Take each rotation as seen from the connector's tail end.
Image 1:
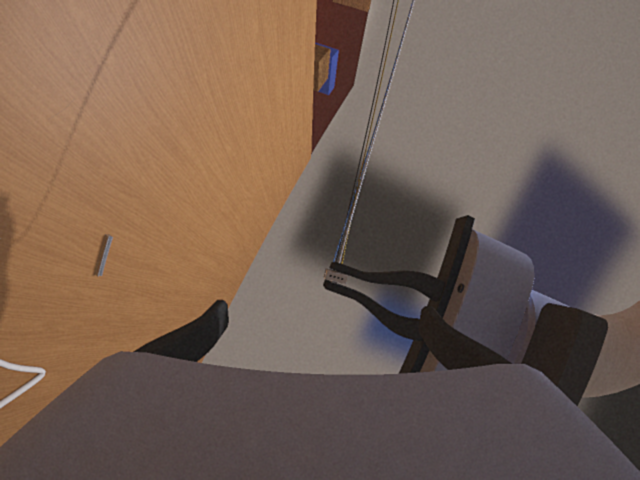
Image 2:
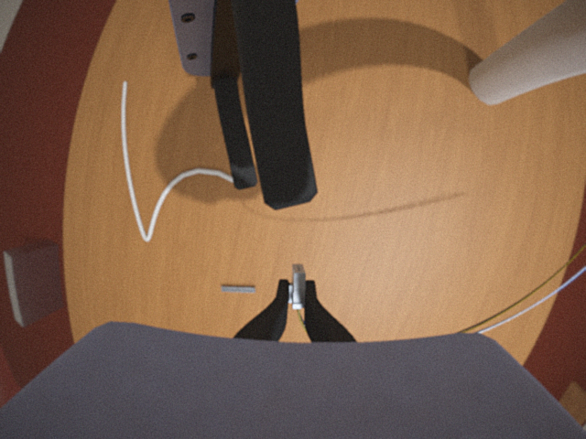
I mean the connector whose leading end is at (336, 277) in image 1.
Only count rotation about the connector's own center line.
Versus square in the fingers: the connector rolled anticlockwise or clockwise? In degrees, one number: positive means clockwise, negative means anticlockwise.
6
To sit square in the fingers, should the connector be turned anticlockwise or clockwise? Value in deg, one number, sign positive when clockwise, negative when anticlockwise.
-6
